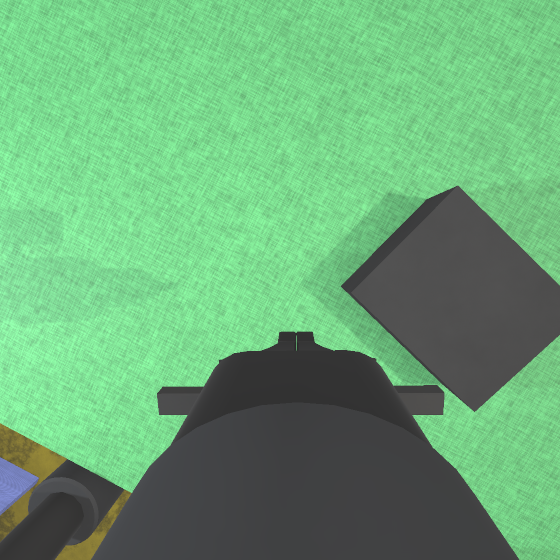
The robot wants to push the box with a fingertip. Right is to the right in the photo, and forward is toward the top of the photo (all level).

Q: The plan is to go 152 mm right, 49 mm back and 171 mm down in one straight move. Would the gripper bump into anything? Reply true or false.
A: true
